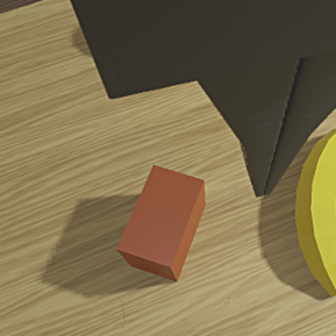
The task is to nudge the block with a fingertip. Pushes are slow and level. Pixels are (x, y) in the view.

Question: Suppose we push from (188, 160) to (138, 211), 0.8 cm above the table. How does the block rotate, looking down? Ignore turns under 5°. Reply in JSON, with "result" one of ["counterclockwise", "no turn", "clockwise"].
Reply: {"result": "counterclockwise"}
